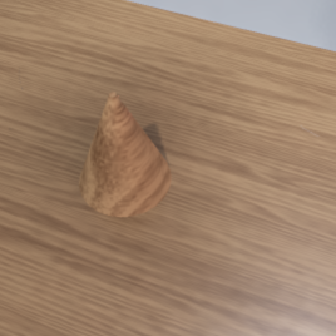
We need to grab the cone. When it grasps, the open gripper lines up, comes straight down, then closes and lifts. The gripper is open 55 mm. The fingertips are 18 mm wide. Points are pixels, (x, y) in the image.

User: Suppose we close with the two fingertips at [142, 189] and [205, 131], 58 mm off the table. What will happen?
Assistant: The fingers miss it, and close on air.
